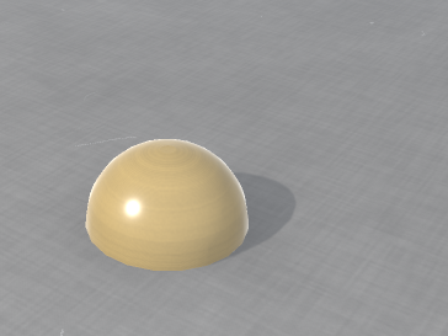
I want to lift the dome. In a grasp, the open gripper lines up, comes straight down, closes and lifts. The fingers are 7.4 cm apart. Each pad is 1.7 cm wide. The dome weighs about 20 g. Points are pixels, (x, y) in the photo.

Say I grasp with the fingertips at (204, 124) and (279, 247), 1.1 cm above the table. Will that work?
No
